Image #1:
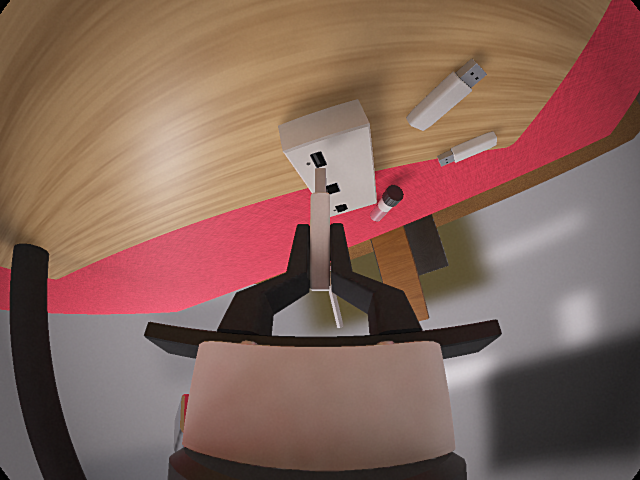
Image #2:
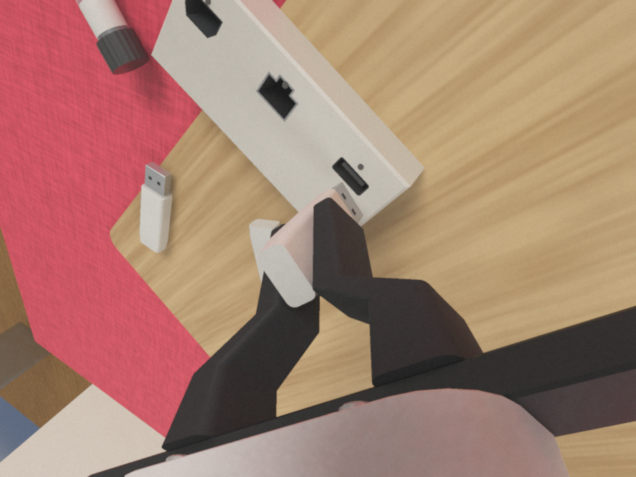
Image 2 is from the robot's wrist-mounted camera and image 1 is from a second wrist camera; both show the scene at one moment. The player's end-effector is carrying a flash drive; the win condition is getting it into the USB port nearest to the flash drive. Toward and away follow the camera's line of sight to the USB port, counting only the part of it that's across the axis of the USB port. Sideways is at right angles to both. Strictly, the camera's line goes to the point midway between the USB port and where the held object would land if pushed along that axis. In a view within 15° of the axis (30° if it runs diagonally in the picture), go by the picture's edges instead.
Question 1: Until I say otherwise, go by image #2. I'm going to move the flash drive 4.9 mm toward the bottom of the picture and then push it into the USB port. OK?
Not yet. That move goes the wrong way. Swing the flash drive's rear end 13.2 deg further from the camera, pivoting on its tip. Roll it 11.8 deg anticlockwise, as seen from its rear end. Shift the flash drive 4.9 mm toward the top of the picture. Then guide it straight in.
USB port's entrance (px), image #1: (318,160)
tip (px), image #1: (321,174)
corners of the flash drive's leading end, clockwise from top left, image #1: (315,167), (325,167), (326,180), (316,181)
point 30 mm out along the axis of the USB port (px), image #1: (333,216)
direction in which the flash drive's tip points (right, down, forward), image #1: [0.01, -0.97, 0.25]
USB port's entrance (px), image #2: (350,176)
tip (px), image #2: (347,202)
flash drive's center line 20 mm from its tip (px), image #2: (328,224)
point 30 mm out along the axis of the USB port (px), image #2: (305,217)
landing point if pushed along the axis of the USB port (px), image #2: (361,187)
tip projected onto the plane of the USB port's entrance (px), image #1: (315,154)
